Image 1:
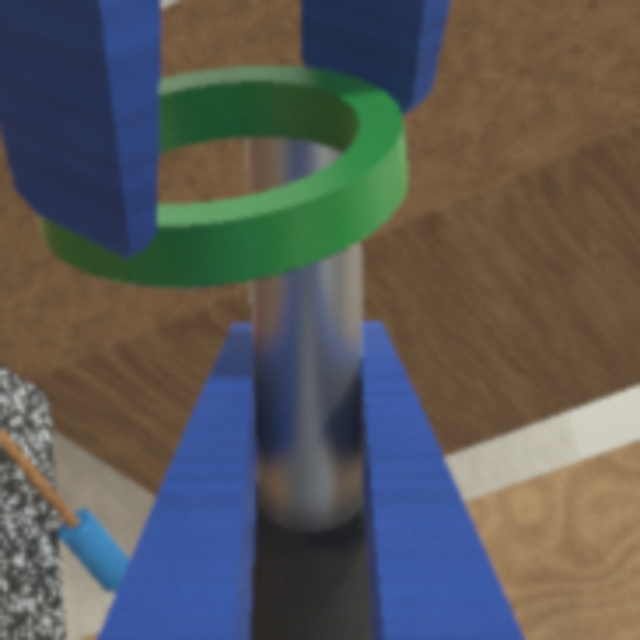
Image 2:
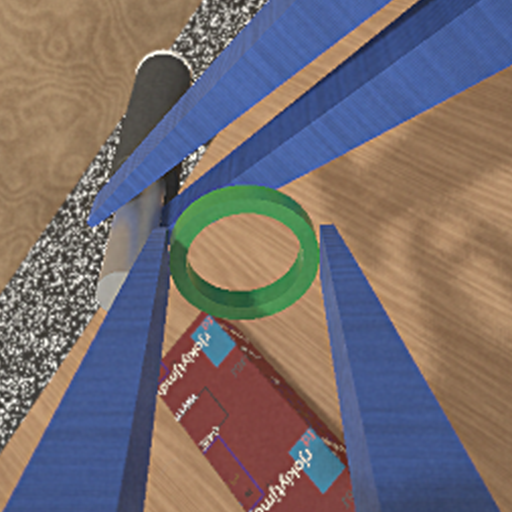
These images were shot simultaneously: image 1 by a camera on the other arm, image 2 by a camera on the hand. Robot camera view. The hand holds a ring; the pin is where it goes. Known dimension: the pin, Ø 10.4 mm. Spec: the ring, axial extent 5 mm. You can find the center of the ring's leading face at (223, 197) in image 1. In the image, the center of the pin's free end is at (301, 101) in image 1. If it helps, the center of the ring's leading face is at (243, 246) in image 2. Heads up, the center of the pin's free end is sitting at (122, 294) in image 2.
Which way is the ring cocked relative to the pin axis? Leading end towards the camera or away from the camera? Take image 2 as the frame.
Towards
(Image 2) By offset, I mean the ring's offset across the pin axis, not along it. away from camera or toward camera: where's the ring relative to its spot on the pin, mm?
toward camera, 15.5 mm
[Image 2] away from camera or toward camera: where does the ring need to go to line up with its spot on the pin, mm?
away from camera, 15.5 mm
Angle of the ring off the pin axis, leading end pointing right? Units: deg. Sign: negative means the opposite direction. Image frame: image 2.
-4
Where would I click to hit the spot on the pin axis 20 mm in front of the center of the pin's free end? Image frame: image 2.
(109, 362)
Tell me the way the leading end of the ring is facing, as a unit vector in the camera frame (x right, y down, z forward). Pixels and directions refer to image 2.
[-0.05, -0.49, 0.87]
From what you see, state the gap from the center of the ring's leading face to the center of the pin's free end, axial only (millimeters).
3.5
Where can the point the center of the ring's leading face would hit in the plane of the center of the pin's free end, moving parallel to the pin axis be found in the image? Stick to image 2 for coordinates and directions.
(242, 235)
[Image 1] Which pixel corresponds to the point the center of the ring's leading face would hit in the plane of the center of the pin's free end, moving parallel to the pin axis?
(225, 240)
